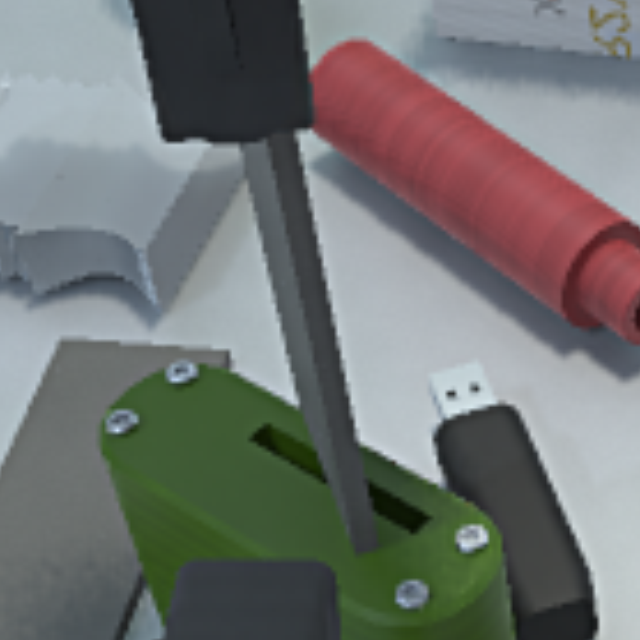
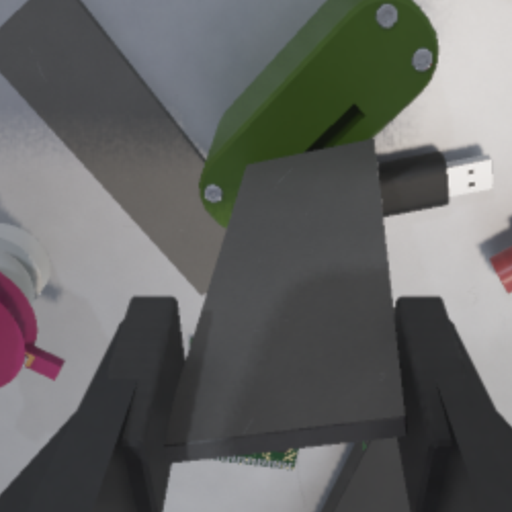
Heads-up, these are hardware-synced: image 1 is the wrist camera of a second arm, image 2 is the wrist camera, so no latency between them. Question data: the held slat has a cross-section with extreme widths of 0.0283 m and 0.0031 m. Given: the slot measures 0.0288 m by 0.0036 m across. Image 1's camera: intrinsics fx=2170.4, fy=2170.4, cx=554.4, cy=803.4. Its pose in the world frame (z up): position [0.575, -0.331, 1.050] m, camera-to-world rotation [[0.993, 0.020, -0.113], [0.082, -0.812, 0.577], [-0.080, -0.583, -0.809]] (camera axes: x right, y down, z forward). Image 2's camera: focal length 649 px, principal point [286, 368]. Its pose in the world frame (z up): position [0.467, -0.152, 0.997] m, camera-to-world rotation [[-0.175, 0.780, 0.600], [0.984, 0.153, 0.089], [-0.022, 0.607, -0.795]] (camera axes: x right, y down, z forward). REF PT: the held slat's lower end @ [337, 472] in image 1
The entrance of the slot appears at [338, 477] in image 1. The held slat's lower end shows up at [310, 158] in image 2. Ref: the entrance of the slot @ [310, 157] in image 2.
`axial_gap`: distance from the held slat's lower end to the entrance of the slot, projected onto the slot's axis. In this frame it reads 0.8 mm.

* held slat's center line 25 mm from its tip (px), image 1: [306, 327]
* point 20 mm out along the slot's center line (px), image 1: [311, 358]
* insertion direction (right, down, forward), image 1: [0.08, 0.58, 0.81]
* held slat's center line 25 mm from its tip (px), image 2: [305, 206]
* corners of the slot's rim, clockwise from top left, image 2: [259, 195], [354, 102], [365, 115], [270, 206]
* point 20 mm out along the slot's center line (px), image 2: [311, 192]
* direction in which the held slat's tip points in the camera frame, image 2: [0.07, -0.62, 0.78]
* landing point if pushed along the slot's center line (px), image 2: [310, 157]
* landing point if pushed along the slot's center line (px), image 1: [338, 477]

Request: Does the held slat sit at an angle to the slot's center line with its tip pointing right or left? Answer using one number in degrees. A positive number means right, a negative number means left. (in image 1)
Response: -1

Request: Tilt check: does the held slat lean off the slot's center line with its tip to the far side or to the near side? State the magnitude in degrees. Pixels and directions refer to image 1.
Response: far side, 3°

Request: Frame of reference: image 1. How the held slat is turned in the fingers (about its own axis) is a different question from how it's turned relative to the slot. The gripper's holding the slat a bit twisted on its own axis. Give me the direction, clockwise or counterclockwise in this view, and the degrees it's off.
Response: Counterclockwise, 13°

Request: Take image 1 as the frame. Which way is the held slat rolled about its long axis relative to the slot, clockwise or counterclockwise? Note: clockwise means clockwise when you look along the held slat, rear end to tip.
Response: clockwise

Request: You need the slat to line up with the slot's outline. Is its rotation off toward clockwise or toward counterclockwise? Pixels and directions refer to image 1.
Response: It's off toward clockwise.
